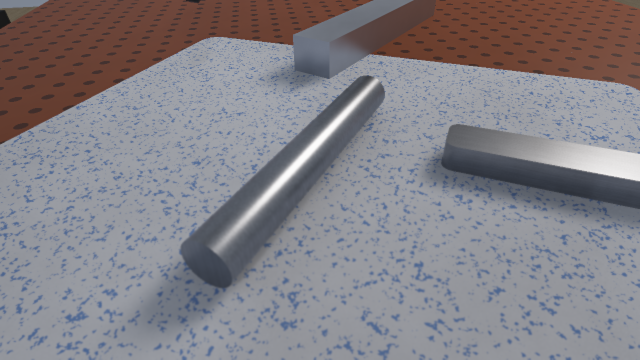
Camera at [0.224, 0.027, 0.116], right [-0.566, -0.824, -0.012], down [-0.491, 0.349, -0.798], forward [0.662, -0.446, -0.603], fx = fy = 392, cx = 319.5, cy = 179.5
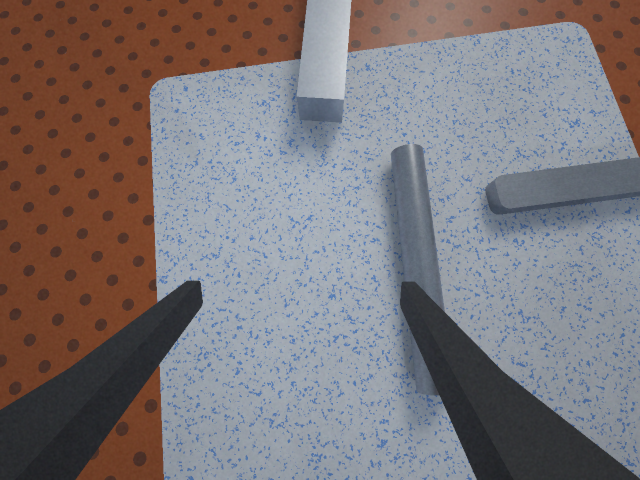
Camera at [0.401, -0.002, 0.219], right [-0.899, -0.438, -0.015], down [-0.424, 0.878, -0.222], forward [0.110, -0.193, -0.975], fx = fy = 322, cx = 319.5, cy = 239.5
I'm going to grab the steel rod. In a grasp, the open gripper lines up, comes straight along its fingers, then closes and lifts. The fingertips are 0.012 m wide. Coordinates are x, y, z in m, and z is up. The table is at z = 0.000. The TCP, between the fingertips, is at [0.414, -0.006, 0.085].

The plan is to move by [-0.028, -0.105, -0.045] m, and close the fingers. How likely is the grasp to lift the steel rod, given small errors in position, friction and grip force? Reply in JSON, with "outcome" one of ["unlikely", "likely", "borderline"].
{"outcome": "unlikely"}

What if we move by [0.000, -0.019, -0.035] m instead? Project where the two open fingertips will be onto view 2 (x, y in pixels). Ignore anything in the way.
[244, 263] and [399, 263]

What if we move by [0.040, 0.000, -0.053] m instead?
[177, 268] and [316, 268]

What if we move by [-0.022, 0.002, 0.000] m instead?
[246, 319] and [449, 320]

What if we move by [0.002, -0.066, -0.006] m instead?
[272, 163] and [448, 163]

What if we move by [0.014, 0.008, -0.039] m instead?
[199, 298] and [353, 299]

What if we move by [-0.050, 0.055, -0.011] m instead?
[249, 474] and [456, 477]

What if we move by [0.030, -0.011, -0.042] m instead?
[193, 254] and [340, 255]

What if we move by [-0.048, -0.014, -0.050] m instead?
[323, 312] and [470, 313]
